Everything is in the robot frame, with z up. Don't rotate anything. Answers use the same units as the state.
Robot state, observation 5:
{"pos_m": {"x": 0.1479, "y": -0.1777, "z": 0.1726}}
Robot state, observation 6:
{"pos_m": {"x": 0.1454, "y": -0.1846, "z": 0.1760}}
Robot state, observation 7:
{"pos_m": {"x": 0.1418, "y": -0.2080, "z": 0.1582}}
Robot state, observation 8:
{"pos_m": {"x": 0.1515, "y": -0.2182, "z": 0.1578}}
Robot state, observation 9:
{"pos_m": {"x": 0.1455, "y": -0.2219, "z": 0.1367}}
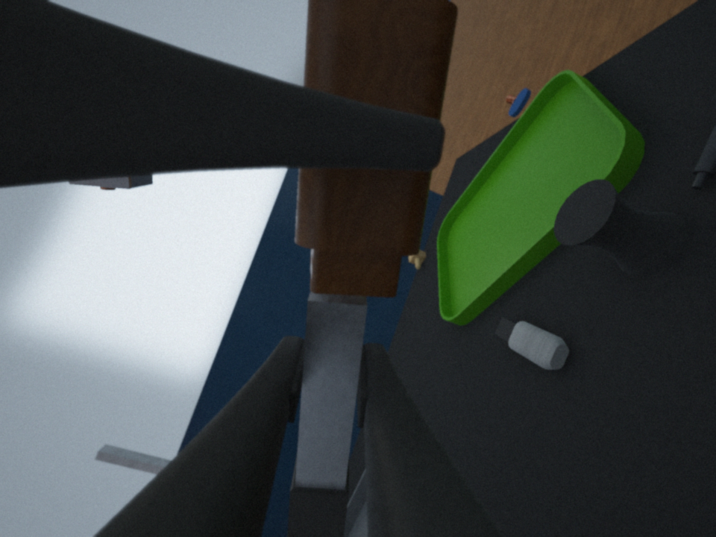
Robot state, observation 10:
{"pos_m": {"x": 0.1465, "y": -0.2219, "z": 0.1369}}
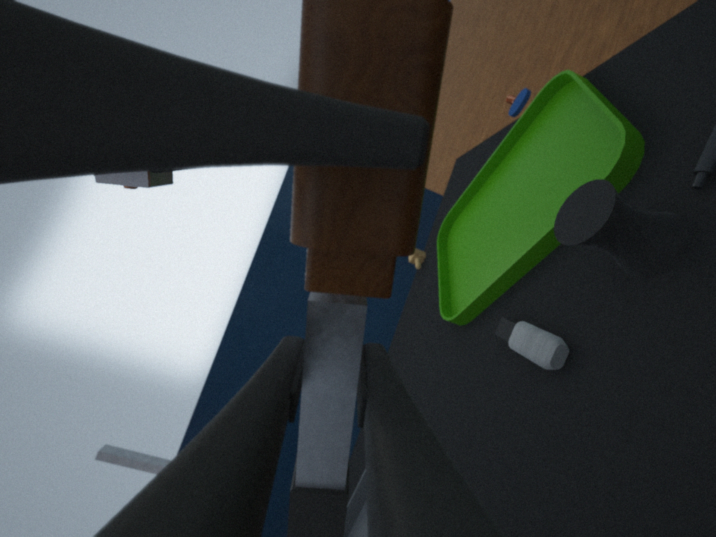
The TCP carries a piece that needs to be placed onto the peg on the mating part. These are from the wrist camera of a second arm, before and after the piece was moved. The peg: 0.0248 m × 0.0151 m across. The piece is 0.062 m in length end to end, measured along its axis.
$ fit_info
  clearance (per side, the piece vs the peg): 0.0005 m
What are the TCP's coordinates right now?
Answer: {"x": 0.1465, "y": -0.2219, "z": 0.1369}
